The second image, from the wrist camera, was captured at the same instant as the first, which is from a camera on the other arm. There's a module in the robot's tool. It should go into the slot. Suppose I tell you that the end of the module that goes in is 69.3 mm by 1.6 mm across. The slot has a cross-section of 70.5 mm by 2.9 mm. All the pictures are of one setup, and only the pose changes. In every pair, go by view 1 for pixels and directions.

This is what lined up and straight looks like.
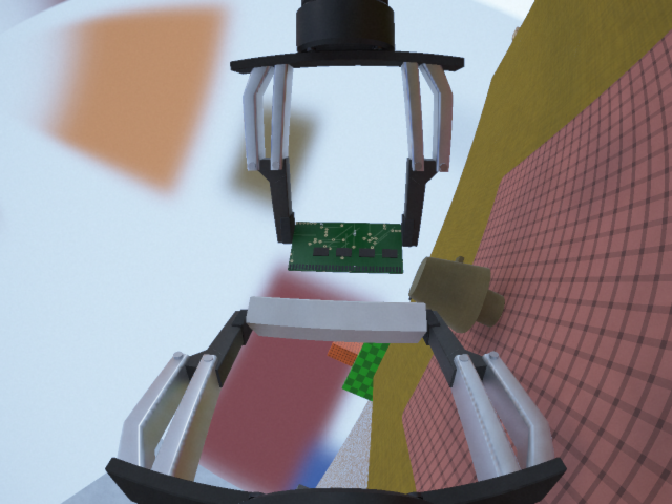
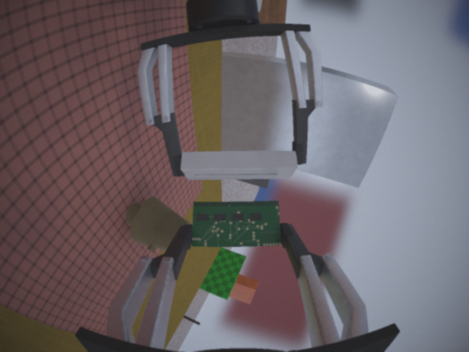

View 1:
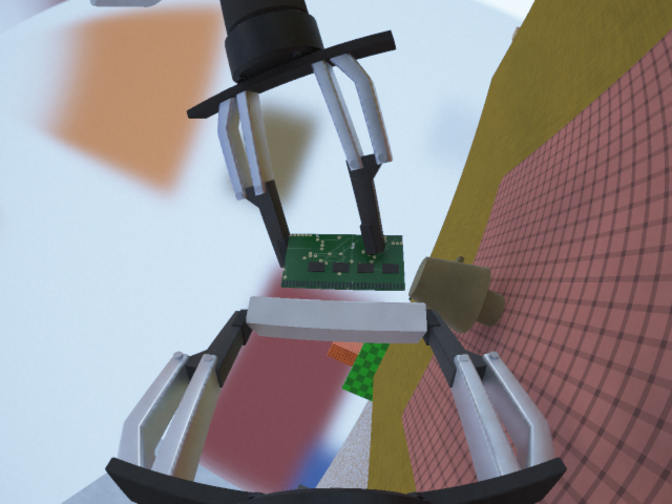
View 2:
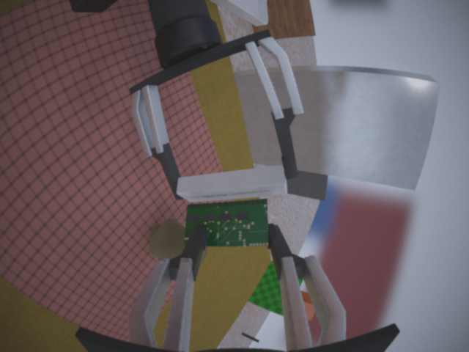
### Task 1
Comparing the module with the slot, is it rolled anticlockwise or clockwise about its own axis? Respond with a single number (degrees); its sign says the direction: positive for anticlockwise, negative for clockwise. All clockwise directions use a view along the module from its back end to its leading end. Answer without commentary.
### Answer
-0.6
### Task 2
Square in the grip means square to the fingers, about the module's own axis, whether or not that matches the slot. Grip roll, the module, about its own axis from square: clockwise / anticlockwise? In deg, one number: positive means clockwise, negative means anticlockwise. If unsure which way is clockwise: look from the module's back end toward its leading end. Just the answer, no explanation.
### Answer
-16.5
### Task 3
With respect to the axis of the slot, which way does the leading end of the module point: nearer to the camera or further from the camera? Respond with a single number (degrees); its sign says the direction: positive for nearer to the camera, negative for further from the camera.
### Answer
0.0
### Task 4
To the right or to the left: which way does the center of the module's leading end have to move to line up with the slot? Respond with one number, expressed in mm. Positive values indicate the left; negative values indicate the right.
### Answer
-1.1
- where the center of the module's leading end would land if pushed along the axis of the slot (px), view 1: [341, 303]
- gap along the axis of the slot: 8.5 mm

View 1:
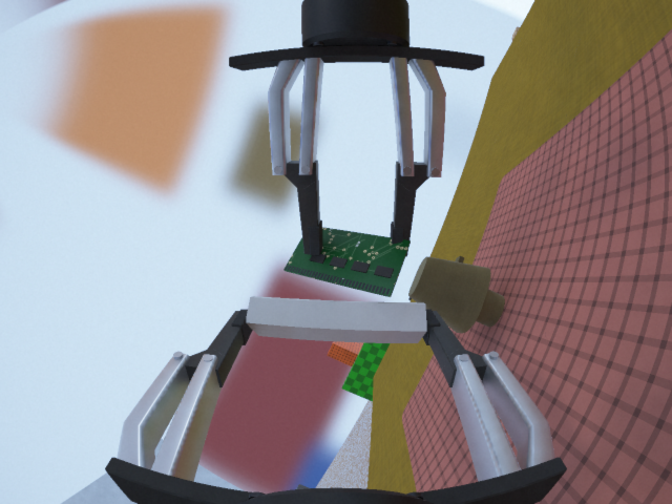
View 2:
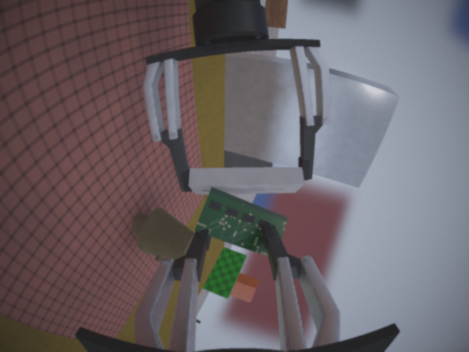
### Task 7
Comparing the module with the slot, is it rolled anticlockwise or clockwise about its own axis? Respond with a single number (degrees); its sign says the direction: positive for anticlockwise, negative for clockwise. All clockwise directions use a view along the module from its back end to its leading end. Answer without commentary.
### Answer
-15.5
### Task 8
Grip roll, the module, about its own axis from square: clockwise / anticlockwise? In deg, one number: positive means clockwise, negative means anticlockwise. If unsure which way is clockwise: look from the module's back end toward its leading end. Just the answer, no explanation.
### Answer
15.6
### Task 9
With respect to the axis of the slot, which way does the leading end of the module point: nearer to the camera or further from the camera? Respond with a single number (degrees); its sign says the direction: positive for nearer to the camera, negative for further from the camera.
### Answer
-2.4
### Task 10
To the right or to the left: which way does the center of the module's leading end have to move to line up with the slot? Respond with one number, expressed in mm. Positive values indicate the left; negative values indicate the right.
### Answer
-7.0
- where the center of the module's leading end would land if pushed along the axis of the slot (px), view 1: [330, 303]
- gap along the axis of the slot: 12.4 mm

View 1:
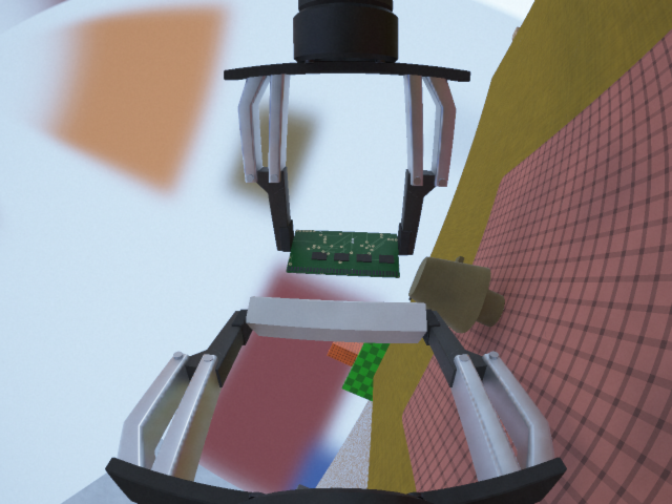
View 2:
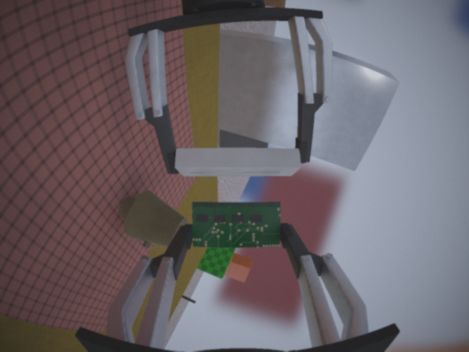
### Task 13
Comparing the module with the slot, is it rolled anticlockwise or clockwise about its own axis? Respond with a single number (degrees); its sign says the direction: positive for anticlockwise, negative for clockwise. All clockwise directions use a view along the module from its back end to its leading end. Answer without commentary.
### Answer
1.3
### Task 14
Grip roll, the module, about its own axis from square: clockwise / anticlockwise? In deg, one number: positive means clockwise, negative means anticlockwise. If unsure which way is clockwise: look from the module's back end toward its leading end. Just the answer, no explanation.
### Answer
-0.1
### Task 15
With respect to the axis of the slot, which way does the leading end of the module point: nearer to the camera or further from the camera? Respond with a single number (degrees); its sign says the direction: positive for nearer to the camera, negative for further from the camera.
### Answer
9.4
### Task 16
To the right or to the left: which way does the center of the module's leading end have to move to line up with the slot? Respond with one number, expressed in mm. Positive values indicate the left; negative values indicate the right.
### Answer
-1.4
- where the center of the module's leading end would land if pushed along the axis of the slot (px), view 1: [340, 310]
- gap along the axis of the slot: 22.5 mm

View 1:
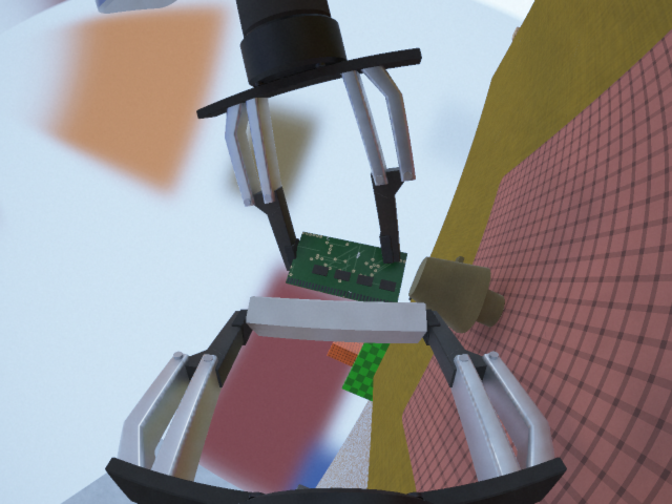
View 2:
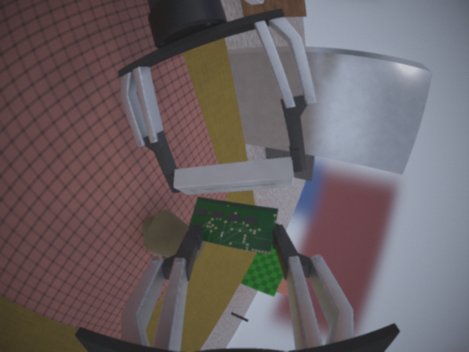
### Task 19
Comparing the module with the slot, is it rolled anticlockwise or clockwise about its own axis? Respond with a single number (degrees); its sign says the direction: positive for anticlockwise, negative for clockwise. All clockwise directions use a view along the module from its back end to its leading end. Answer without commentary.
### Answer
-0.6
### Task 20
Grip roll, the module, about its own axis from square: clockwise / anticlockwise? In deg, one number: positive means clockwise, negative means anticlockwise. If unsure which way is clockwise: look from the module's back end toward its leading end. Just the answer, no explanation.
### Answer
-12.2
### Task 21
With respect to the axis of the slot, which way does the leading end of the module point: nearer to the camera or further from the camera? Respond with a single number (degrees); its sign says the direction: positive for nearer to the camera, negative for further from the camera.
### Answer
-10.6
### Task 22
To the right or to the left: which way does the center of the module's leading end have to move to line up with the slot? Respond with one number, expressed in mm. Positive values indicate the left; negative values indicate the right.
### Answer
-2.5
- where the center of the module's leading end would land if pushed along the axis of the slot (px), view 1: [338, 313]
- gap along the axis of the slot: 10.6 mm
